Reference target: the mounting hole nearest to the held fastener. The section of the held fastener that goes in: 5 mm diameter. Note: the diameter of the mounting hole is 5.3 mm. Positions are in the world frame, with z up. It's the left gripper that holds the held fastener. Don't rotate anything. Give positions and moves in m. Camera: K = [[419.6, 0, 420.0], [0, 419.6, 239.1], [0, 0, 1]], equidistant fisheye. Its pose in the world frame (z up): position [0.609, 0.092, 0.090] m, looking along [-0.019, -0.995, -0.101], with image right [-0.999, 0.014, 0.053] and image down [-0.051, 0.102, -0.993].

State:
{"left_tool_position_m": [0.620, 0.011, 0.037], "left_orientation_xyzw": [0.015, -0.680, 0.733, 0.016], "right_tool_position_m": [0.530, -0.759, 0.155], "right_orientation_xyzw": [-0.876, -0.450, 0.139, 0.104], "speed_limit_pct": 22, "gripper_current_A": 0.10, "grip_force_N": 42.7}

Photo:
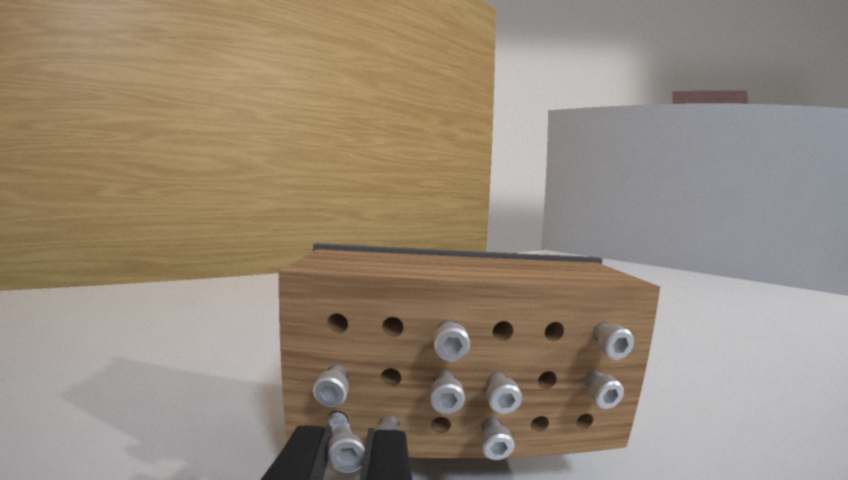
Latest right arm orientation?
[-0.876, -0.450, 0.139, 0.104]

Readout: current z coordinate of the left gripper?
0.037

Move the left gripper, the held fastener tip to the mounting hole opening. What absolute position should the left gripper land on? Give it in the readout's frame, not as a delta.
[0.620, 0.010, 0.037]
